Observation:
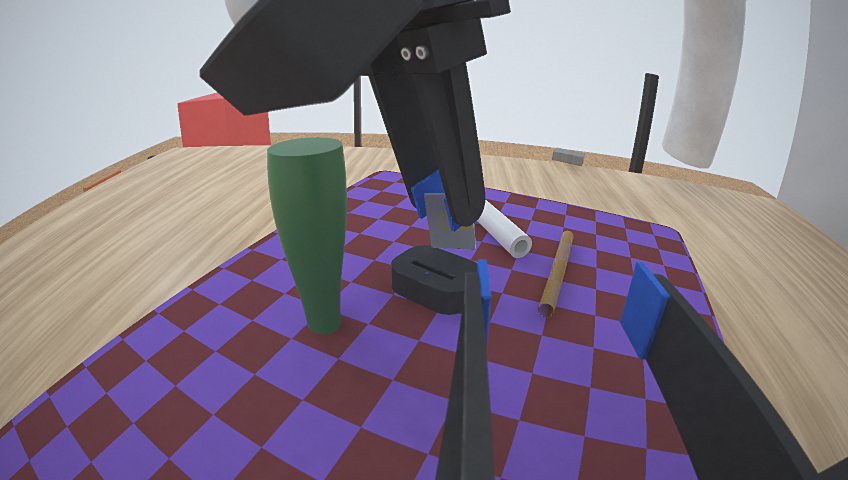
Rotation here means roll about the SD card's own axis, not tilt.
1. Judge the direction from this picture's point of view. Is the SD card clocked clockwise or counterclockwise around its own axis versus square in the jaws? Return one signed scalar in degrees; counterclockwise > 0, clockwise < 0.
32
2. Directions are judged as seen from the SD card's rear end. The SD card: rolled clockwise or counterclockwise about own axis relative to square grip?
counterclockwise
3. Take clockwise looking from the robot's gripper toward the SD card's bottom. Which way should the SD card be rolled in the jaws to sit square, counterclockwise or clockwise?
clockwise
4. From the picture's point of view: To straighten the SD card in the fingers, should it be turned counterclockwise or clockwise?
clockwise
